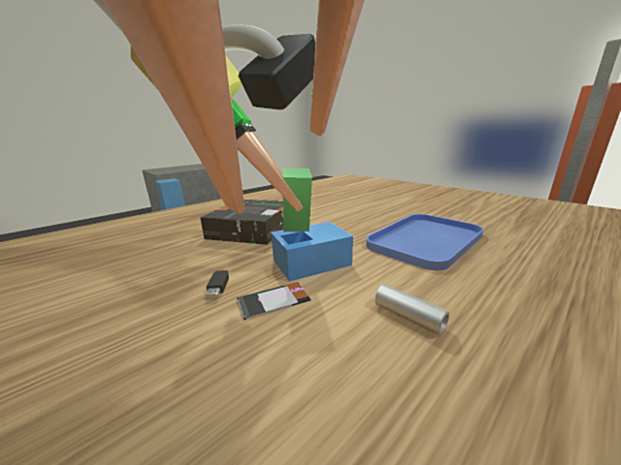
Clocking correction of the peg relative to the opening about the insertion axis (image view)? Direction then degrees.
CCW 18 deg
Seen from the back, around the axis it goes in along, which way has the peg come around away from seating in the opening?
Clockwise
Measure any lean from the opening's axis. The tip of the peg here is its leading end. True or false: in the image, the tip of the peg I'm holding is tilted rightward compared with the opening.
False
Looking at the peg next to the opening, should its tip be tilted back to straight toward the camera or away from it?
Its tip should be tilted back toward the camera.
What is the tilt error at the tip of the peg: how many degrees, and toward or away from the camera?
10° away from the camera
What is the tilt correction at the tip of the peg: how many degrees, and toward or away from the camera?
10° toward the camera
